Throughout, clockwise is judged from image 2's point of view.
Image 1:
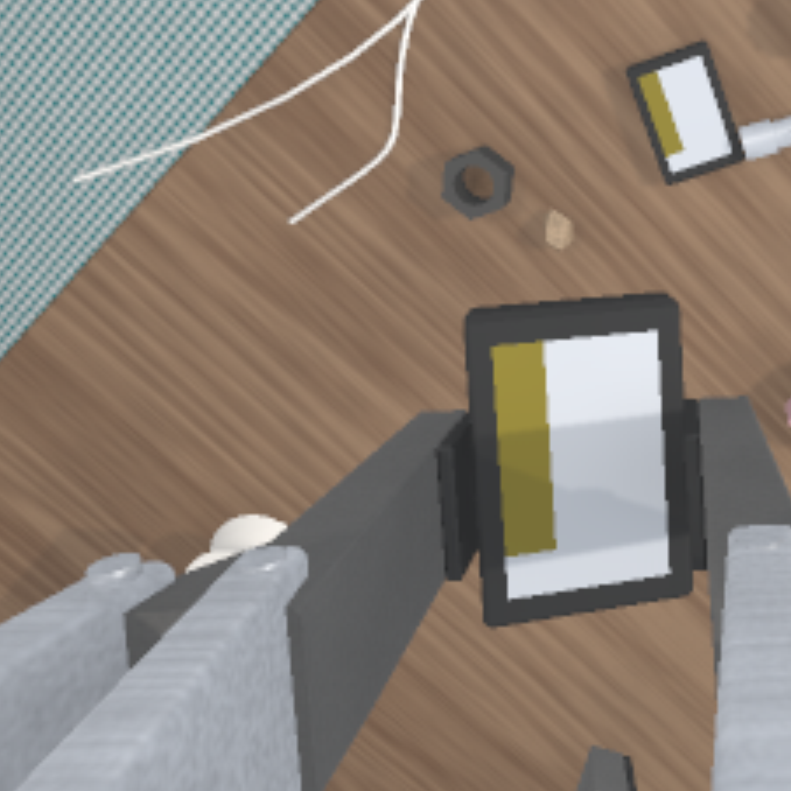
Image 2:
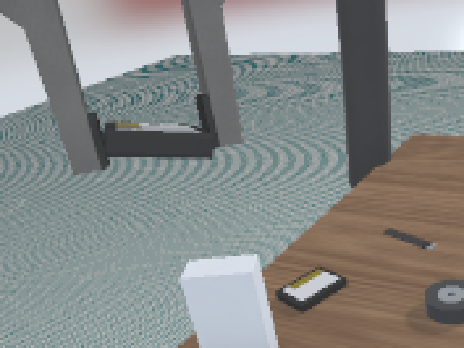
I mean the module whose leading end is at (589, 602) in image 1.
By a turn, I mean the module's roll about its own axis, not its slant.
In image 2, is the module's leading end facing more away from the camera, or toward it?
toward

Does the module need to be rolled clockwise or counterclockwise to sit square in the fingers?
counterclockwise

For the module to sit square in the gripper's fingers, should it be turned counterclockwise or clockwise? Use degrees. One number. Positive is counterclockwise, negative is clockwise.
13
